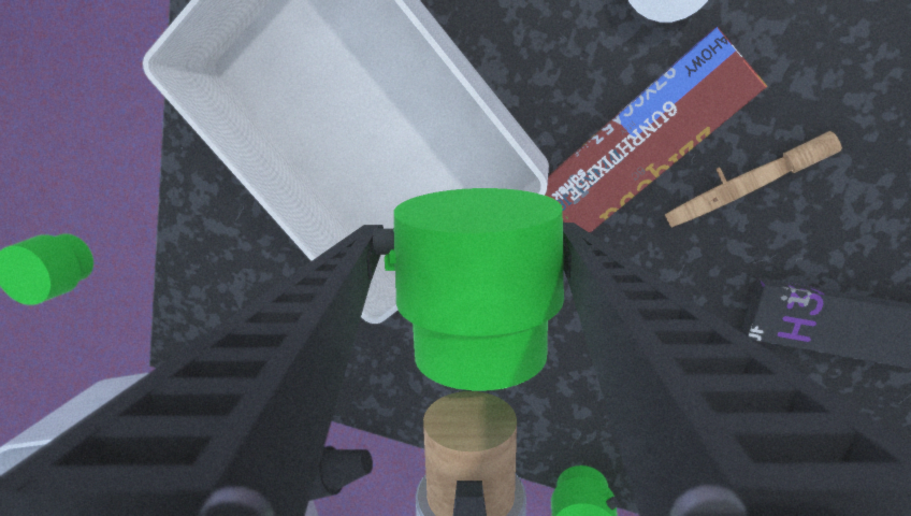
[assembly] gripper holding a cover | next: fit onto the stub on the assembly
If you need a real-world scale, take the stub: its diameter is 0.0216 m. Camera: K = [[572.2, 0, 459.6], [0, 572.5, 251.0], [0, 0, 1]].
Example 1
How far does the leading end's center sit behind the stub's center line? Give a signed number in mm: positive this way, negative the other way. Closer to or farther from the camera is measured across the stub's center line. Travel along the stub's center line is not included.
9

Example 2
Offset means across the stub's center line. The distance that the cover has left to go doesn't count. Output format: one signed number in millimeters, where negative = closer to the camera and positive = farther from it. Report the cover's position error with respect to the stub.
9

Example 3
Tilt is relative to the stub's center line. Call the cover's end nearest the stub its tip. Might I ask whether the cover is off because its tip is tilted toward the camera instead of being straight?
Yes

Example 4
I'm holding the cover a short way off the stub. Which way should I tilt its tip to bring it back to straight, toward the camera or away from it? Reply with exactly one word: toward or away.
away

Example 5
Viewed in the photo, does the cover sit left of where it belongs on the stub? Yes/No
No

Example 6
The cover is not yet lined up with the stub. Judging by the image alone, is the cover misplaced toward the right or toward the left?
Toward the right

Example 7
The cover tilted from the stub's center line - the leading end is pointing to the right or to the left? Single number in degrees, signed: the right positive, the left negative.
1.0
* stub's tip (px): (470, 419)
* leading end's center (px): (480, 354)
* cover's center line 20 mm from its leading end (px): (478, 276)
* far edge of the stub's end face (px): (470, 391)
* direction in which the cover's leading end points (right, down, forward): [0.03, 0.94, 0.33]
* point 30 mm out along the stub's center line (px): (468, 303)
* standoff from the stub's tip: 12 mm
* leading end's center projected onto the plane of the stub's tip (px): (480, 395)
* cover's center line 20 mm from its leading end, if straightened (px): (480, 278)
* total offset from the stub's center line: 9 mm
